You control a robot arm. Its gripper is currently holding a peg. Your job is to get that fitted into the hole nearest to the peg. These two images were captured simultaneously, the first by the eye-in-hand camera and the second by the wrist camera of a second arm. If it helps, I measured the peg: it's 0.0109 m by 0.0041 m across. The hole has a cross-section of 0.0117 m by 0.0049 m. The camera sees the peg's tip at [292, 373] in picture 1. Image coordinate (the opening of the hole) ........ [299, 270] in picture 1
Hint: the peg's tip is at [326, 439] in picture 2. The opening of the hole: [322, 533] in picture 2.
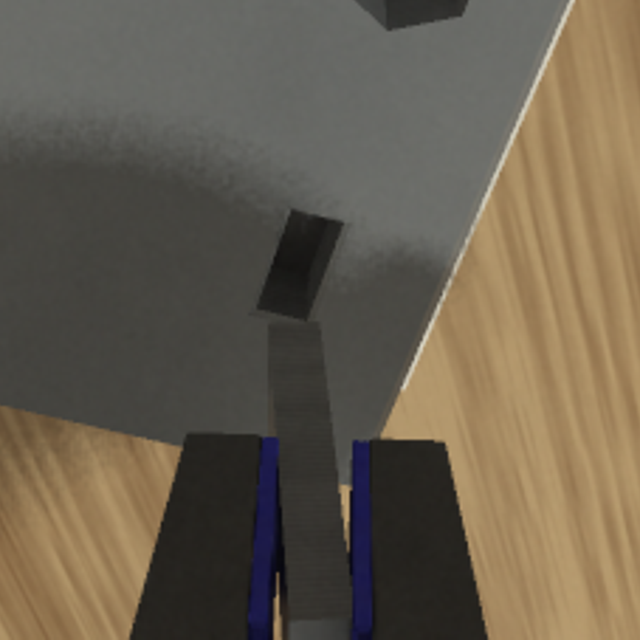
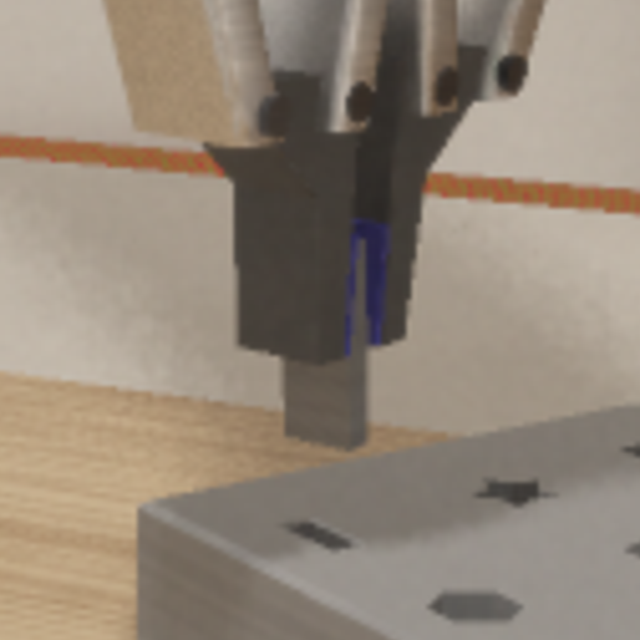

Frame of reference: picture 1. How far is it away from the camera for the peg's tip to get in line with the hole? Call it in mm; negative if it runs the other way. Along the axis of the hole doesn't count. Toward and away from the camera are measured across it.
0
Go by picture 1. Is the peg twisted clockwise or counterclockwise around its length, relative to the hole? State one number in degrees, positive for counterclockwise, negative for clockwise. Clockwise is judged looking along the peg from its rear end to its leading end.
15
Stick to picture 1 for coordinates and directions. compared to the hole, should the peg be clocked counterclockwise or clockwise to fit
clockwise
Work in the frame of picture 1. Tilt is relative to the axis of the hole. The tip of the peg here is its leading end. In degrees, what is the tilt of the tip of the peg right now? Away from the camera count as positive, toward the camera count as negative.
-2°
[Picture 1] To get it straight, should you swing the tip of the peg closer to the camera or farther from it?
farther
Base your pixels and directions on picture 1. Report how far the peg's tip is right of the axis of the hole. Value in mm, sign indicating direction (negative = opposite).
0
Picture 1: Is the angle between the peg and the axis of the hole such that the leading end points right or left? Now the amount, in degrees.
6° left
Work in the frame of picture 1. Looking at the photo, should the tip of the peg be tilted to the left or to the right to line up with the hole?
To the right.
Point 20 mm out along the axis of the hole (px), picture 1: [292, 439]
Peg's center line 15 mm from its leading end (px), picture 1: [307, 529]
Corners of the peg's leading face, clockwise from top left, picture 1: [268, 323], [319, 321], [316, 421], [267, 423]
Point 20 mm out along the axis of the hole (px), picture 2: [330, 385]
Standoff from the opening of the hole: 13 mm
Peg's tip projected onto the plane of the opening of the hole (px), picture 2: [321, 533]
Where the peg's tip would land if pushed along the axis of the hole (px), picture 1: [297, 271]
